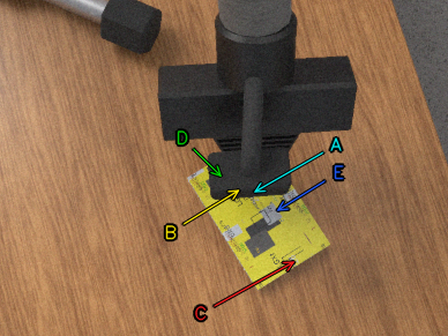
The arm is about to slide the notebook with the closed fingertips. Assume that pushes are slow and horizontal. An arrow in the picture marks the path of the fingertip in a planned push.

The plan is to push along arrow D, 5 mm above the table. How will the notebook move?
It slides along with almost no turn.
